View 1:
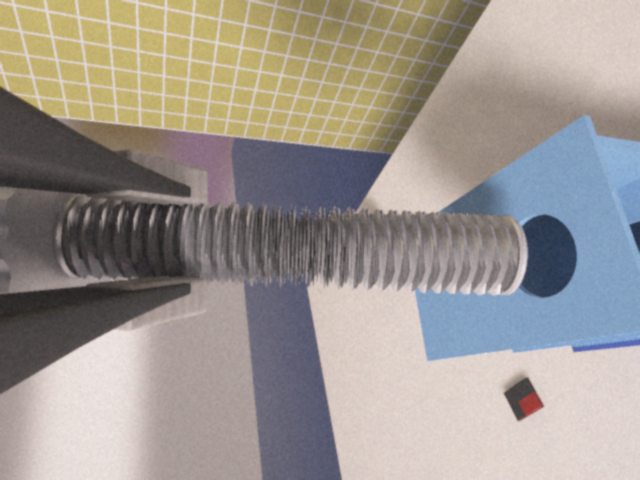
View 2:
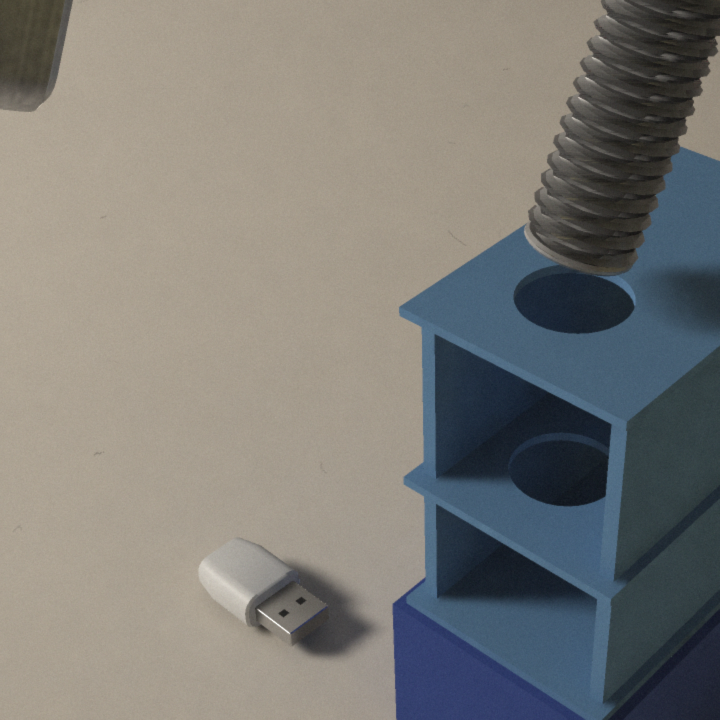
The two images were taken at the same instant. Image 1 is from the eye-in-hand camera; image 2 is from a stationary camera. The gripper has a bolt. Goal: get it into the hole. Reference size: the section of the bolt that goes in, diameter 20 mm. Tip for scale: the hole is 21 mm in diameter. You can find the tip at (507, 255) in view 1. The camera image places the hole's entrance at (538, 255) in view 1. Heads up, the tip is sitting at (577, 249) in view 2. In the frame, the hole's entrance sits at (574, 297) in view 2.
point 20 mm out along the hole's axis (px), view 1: (474, 254)
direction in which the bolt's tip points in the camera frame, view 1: [1.00, 0.04, 0.05]
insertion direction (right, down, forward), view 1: [0.93, 0.02, 0.36]
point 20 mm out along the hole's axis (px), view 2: (580, 198)
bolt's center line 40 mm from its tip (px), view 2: (659, 25)
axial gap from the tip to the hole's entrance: 9.9 mm
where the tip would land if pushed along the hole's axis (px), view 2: (574, 297)
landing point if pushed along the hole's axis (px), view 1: (537, 255)
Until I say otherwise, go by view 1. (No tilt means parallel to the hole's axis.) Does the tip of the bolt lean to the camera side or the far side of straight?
It leans to the camera side, by 18°.
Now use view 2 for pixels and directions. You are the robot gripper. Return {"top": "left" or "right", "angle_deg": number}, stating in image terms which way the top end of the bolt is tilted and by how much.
{"top": "right", "angle_deg": 15}
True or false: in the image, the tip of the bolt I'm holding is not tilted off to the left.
False
